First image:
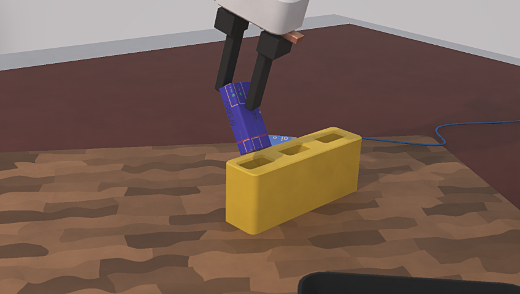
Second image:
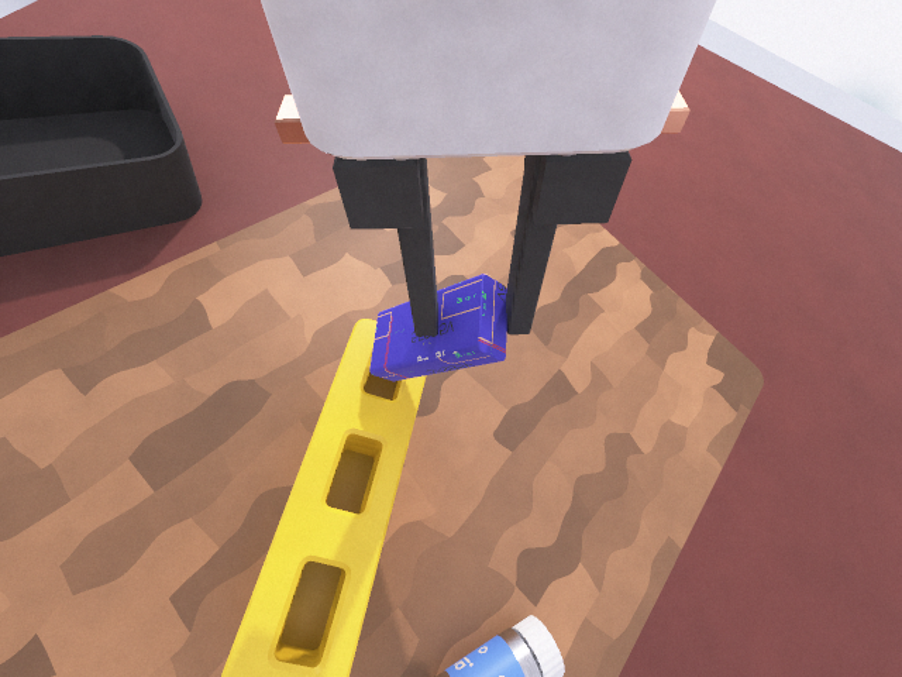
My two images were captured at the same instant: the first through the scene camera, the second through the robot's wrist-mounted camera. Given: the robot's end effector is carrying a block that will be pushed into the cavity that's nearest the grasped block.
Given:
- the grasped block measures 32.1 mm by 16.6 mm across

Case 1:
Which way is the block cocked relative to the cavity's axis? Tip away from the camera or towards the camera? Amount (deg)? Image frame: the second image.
1° away
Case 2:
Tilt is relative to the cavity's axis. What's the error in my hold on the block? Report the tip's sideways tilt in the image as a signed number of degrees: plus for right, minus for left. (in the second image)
-32°
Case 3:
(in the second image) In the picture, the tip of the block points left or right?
left
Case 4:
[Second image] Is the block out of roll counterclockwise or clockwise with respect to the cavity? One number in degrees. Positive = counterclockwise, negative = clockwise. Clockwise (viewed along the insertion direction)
12
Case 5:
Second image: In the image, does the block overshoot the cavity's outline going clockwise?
No.
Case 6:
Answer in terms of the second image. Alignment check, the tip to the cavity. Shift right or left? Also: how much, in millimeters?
4.1 mm right
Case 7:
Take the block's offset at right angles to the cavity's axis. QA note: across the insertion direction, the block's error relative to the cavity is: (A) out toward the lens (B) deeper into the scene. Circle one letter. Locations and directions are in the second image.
B
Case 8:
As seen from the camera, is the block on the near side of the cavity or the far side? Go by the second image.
far
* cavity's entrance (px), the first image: (255, 161)
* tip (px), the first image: (256, 150)
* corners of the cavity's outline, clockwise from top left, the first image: (237, 163), (262, 154), (274, 160), (249, 168)
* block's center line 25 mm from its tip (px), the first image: (248, 125)
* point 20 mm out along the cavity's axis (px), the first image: (256, 142)
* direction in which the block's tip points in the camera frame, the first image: [0.32, 0.95, -0.06]
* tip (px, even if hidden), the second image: (387, 346)
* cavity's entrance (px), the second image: (388, 366)
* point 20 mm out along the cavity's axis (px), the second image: (395, 349)
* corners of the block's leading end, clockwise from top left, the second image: (378, 311), (402, 322), (395, 381), (369, 373)
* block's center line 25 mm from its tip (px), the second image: (422, 336)
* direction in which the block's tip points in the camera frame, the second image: [-0.73, 0.19, 0.66]
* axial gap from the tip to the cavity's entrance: 13.7 mm
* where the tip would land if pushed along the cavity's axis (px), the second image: (383, 357)
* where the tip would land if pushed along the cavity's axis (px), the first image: (256, 163)
